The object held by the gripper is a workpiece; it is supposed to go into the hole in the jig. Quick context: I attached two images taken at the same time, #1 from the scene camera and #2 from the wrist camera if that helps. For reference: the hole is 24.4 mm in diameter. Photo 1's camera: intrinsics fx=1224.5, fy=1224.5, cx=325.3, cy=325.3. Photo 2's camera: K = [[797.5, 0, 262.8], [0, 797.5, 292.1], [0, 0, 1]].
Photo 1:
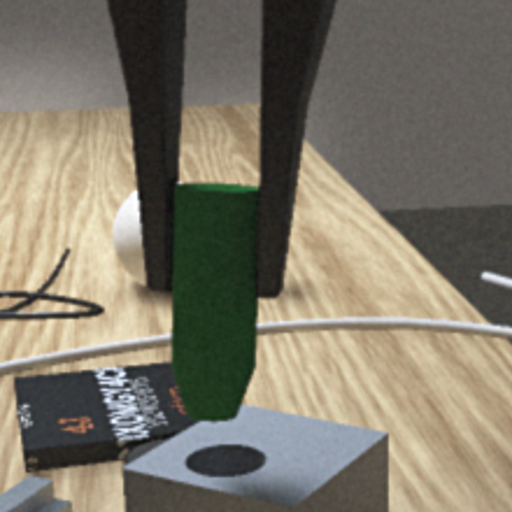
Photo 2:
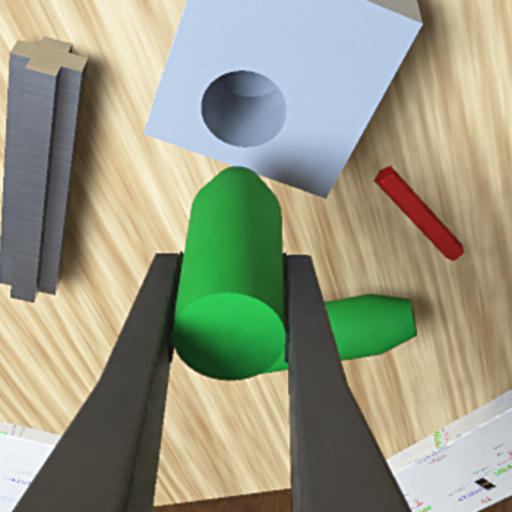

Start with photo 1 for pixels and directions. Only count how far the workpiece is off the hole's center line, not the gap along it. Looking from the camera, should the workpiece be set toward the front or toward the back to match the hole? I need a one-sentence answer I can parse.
It should be set toward the back.

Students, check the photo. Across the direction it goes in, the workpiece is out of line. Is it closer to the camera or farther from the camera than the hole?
Closer
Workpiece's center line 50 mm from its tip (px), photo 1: (217, 240)

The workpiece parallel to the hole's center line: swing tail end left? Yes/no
Yes
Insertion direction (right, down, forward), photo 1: [0.01, 0.95, 0.30]
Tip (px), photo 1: (212, 414)
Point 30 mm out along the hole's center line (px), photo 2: (236, 169)
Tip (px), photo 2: (237, 189)

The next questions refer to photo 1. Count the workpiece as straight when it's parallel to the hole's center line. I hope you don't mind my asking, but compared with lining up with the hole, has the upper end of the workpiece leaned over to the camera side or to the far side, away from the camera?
Far side

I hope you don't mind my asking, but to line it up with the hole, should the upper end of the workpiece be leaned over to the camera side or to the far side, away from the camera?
Camera side
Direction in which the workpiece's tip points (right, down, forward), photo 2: [0.00, -0.59, 0.81]
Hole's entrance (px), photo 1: (225, 460)
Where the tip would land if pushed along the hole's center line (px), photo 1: (214, 478)
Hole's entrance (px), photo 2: (243, 110)
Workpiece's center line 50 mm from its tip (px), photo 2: (231, 297)
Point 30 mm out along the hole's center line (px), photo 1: (222, 365)
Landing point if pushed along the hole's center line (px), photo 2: (242, 150)
